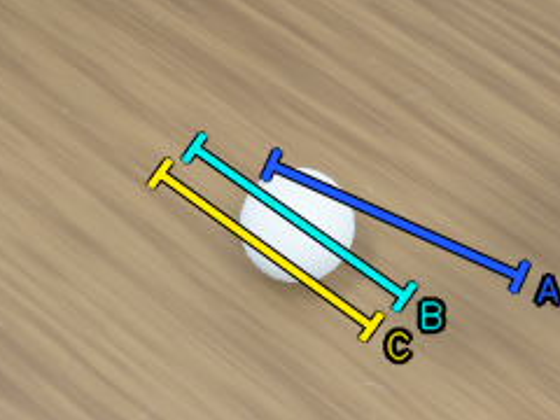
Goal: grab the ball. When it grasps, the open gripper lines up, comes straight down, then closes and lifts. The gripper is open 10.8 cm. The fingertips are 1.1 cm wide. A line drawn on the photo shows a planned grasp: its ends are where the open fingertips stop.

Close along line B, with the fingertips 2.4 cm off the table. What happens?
It's held firmly, and lifts cleanly.
